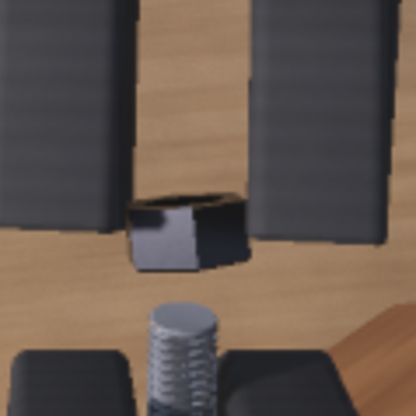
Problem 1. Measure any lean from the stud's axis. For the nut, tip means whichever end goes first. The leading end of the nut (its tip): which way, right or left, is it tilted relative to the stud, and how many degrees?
Right, 7°
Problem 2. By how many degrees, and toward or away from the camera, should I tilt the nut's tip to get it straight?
16 degrees, away from the camera.
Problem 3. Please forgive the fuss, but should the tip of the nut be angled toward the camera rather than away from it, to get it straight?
No
